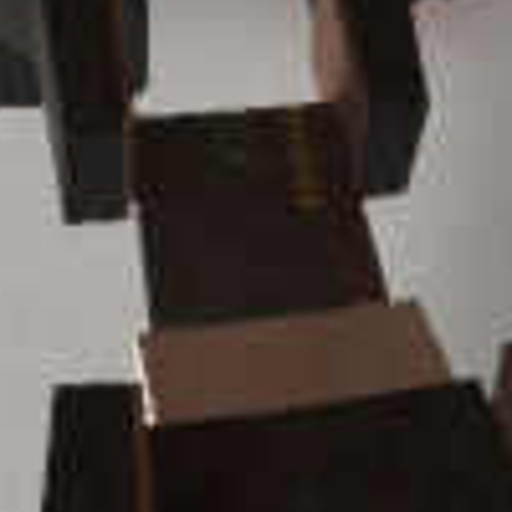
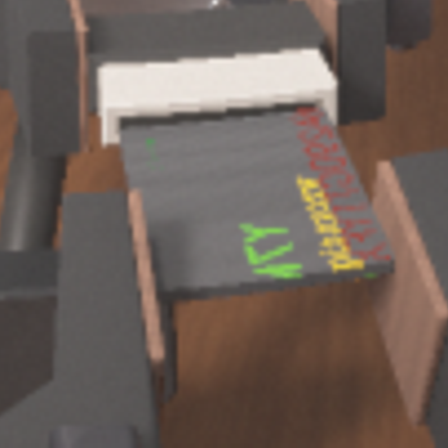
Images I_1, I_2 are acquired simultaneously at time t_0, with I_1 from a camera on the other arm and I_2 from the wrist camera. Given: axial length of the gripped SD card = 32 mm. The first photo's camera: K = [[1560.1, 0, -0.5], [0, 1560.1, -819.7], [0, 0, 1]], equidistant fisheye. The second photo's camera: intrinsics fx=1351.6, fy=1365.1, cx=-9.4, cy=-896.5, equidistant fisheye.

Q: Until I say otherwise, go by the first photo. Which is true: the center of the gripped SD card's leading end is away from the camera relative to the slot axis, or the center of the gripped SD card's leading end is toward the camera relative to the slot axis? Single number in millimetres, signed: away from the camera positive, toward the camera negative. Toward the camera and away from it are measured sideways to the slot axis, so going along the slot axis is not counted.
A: 0.1
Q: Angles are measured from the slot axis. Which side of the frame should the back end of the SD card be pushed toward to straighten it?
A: Left
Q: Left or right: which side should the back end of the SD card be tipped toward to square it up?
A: Left
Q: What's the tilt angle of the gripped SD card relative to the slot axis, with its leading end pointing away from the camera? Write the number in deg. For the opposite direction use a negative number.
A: 8.4
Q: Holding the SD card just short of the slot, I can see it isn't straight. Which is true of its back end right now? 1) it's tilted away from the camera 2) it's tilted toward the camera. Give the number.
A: 2
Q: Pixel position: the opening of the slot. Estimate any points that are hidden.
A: (277, 336)
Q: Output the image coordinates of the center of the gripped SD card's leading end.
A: (271, 320)
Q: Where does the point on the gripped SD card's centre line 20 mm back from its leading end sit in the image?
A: (244, 186)
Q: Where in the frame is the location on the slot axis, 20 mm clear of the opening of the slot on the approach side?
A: (240, 221)
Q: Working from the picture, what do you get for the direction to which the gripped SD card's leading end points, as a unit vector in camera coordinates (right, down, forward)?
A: [0.01, 0.17, -0.99]
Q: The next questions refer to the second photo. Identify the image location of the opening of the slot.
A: (221, 118)
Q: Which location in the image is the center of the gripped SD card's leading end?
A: (222, 126)
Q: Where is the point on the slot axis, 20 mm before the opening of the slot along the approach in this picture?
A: (242, 186)
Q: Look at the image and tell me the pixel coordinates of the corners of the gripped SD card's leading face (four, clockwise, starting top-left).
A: (119, 128), (324, 106), (323, 120), (119, 142)
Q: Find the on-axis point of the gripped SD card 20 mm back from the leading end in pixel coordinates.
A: (253, 219)
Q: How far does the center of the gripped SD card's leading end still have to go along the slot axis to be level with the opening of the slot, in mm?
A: 2.6 mm
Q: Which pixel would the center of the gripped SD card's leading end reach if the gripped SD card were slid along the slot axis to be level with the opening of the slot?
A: (220, 118)
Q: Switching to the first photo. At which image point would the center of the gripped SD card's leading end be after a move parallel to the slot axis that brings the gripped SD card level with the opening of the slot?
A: (276, 336)
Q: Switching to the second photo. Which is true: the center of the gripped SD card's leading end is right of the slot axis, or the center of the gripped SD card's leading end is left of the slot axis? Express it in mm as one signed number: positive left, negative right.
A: 0.1
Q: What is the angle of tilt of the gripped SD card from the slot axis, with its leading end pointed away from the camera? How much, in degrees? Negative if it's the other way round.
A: -9.7
